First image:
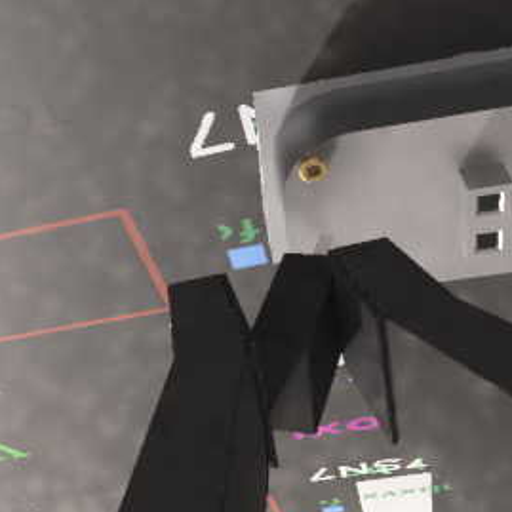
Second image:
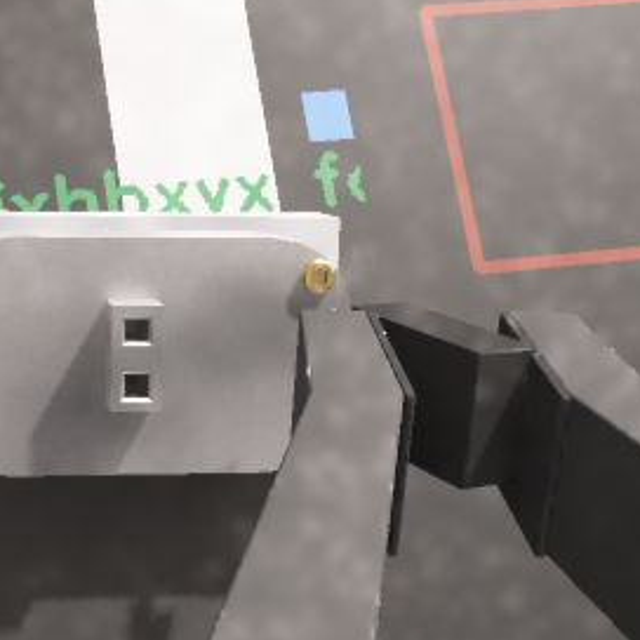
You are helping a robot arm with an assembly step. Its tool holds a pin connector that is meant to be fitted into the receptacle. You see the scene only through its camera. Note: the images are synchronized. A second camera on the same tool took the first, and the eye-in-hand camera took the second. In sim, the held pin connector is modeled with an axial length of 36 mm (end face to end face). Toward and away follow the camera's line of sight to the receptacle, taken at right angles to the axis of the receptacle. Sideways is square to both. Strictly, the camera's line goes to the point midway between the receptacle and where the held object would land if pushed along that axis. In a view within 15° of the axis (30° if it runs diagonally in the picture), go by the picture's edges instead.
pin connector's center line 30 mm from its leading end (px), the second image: x=466, y=404
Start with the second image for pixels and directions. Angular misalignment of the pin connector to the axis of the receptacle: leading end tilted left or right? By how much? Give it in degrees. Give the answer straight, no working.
left, 19.3°
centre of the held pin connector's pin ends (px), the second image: x=324, y=344
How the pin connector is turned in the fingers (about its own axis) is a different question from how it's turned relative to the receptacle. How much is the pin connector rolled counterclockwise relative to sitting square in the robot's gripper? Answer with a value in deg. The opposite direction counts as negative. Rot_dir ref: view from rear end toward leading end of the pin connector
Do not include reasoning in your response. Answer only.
-2.0
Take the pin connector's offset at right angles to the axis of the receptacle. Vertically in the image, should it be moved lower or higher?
Lower
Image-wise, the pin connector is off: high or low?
High
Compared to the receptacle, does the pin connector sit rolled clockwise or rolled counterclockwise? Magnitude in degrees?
0.0°
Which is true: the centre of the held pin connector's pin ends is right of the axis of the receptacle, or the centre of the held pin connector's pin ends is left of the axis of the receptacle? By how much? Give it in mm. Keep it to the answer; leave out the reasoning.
right, 26.8 mm
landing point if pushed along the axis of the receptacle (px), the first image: x=327, y=256
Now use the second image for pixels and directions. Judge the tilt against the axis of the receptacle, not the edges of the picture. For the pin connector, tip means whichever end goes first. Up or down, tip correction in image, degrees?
Down 6.1°
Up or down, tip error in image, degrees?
Up 6.1°
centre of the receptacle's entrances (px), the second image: x=137, y=359
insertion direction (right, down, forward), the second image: [-0.12, -0.15, 0.98]
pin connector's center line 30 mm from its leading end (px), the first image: x=290, y=365
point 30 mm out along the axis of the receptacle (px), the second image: x=171, y=401
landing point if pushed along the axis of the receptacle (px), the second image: x=322, y=343
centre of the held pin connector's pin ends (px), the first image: x=328, y=260
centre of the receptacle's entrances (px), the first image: x=489, y=223
